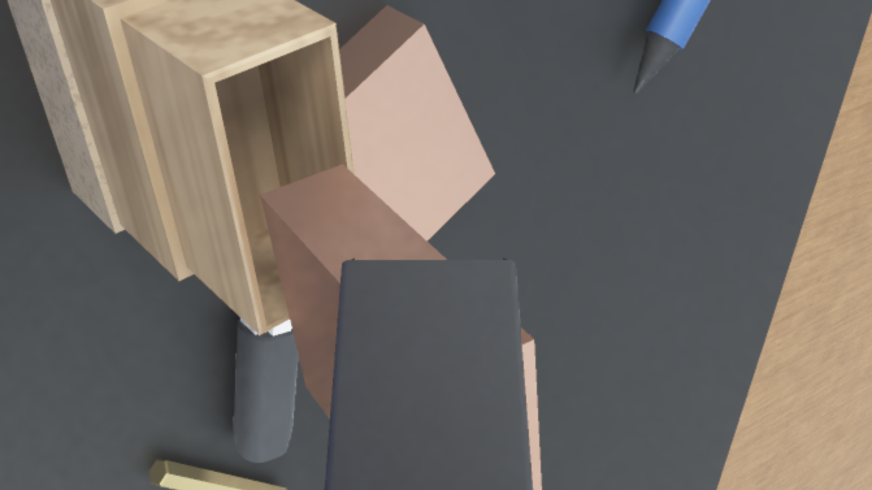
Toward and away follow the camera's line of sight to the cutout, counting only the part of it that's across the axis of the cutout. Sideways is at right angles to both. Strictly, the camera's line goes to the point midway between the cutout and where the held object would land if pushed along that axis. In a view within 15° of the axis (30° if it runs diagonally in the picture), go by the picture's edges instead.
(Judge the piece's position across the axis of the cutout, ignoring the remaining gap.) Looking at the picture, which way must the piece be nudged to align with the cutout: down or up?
Up

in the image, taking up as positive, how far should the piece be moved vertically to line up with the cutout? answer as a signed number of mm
+8.2 mm

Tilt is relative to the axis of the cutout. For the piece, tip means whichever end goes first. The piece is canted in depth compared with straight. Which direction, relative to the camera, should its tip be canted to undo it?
Toward the camera

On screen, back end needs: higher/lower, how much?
Higher, 5°

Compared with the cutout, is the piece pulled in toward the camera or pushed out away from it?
Pushed out

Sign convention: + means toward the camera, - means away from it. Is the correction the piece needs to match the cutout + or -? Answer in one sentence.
The correction is +.

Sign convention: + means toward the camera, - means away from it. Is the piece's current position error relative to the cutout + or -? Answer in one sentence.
The error is -.
